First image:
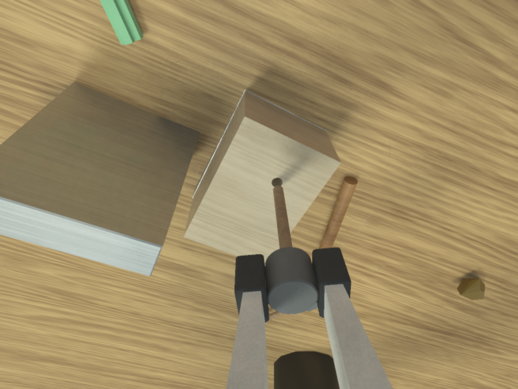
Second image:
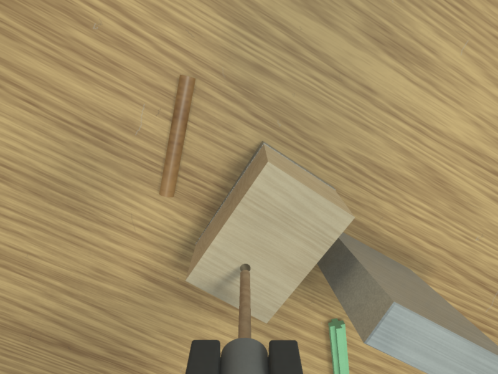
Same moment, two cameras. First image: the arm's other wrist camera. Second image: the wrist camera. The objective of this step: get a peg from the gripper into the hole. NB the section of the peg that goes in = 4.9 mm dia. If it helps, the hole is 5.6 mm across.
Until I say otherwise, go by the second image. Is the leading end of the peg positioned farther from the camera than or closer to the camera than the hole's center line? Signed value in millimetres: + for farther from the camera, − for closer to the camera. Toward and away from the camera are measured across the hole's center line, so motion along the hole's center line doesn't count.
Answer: -0.6
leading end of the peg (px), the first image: (278, 189)
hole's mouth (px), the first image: (277, 182)
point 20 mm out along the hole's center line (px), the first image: (280, 206)
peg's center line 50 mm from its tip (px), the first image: (288, 265)
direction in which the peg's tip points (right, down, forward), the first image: [-0.03, -0.55, 0.83]
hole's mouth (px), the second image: (245, 268)
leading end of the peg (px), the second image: (245, 274)
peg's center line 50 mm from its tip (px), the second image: (244, 357)
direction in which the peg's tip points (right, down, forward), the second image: [-0.01, -0.34, 0.94]
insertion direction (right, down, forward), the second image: [-0.01, -0.34, 0.94]
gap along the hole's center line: 5.8 mm
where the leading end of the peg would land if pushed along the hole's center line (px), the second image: (245, 267)
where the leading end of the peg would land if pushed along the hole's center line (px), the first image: (277, 183)

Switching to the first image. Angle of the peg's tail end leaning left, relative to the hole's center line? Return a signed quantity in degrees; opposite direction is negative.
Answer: 0.0
